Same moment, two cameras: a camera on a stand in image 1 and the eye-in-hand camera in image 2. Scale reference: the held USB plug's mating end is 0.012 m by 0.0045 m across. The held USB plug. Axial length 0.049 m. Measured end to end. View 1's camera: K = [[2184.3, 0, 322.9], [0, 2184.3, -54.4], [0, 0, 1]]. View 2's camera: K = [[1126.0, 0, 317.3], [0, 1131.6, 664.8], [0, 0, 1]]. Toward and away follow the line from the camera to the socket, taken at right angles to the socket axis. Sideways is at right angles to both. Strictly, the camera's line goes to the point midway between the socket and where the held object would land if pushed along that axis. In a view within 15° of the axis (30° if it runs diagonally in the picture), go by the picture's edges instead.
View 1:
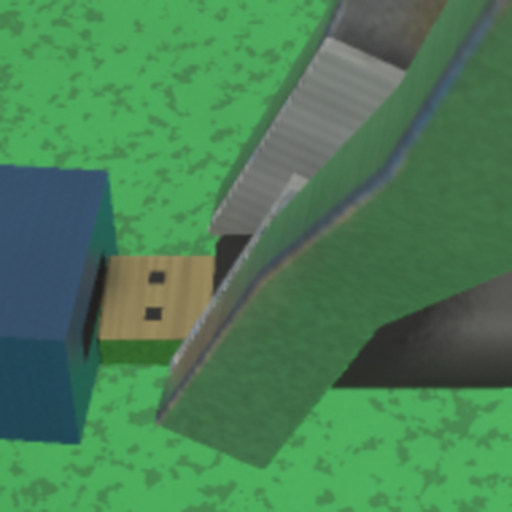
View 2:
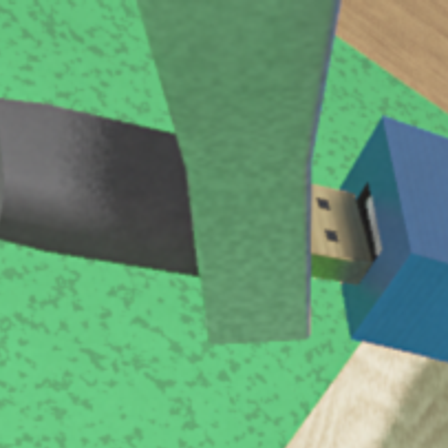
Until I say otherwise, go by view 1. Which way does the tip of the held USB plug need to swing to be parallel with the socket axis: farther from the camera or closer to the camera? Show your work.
If it were straight, the held USB plug would be seen about 79° from end-on
It's seen about 83° from end-on
Its tail end leans 83 - 79 = 4° farther from the camera, so its tip points closer to the camera
Answer: farther

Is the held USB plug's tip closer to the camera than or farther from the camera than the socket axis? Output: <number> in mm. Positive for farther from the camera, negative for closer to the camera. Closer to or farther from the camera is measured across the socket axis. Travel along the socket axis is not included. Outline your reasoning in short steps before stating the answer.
View 1: tip at (103, 310), socket at (94, 305)
View 2: tip at (357, 239), socket at (366, 228)
Let g be the gap along the axis, d the offset away from view 1's camera, and s the offset downward in view 1
s ≈ 0.4 mm
In view 1 it looks 1.0 mm out along the axis: 0.98 g + 0.19 d = 1.0
In view 2 it looks 1.6 mm across the axis (down is positive): 1.0 d + 0.03 s = 1.6
Solving: g = 0.7 mm, d = 1.6 mm
Answer: 1.6

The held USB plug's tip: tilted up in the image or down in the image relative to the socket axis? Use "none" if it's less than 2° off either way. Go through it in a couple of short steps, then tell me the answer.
Tip at (103, 310)
30 mm back along its center line: (383, 310)
If it were straight, that would be at (382, 328)
The difference has a component of 18.7 px up in the image
At about 9.51 px/mm, that's 18.7 / 9.51 = 2.0 mm
Its tail end leans asin(2.0 / 30) = 4° that way, so its tip points down in the image
Answer: down

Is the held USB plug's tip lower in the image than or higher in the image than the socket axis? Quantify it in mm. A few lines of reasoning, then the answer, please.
Tip at (103, 310), socket at (94, 305)
Gap along the axis ≈ 0.7 mm
Pushed straight in, it lands at (97, 309)
Its miss has a component of 4.1 px down in the image
Scale that way ≈ 9.48 px/mm
Offset = 4.1 / 9.48 = 0.4 mm
Answer: lower, 0.4 mm

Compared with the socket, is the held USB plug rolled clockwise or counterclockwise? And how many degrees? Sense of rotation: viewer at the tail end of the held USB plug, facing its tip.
clockwise, 1°
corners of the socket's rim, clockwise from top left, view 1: (103, 246), (107, 277), (85, 366), (81, 334)
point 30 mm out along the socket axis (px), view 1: (374, 324)
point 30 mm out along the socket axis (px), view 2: (152, 166)
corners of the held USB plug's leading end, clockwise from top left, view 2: (355, 192), (374, 263), (358, 286), (340, 216)
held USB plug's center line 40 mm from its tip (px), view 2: (64, 181)
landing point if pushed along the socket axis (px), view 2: (361, 240)
